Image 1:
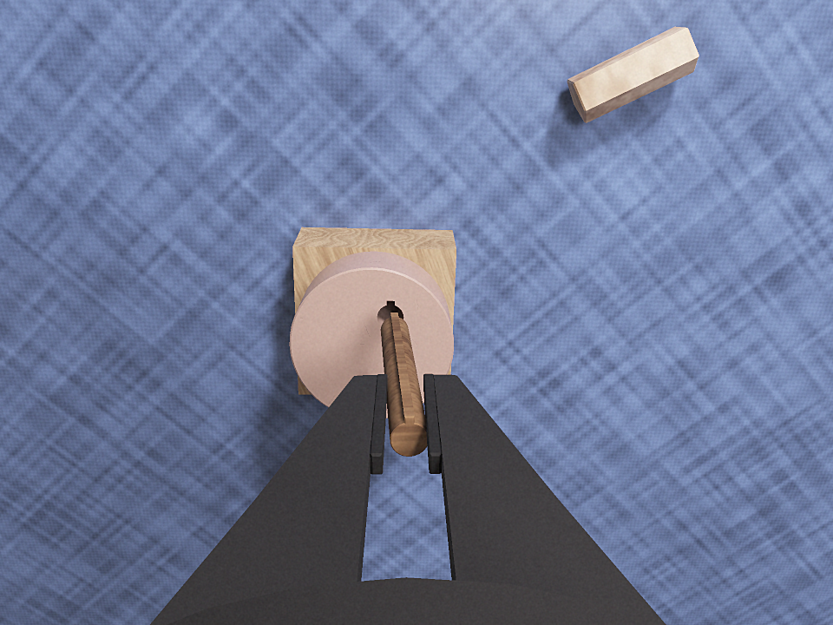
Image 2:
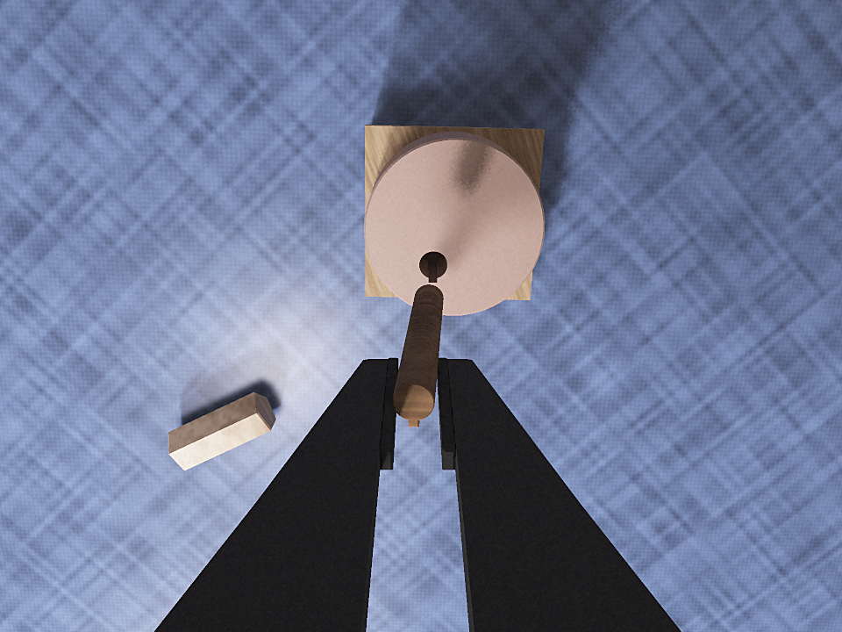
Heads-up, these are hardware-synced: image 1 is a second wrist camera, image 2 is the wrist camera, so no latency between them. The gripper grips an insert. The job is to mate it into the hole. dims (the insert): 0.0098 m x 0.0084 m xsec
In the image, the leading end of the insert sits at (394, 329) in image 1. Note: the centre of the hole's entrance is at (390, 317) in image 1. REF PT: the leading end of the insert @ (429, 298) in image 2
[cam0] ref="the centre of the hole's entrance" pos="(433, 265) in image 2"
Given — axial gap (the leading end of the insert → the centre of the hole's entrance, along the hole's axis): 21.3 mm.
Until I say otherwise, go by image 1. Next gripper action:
Swing the insert's rear end 4° left, pivoting on its tip. Move the insert 1.5 mm left and 3.9 mm to the far side. Then guide it straight in.
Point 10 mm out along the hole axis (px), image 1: (389, 328)
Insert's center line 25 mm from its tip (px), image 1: (399, 363)
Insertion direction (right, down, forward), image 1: [-0.01, -0.34, 0.94]
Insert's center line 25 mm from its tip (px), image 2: (424, 329)
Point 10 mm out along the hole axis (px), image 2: (434, 274)
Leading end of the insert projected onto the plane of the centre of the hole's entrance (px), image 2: (427, 276)
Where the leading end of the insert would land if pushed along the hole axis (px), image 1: (395, 306)
